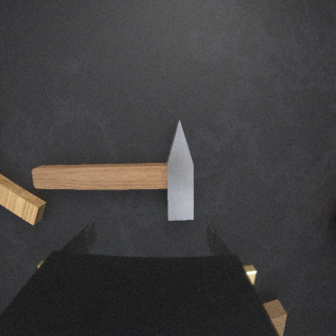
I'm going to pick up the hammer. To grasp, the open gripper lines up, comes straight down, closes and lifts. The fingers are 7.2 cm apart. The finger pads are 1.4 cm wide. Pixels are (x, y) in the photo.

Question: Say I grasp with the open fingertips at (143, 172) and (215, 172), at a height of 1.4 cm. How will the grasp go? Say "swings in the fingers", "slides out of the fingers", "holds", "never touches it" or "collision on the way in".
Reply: collision on the way in
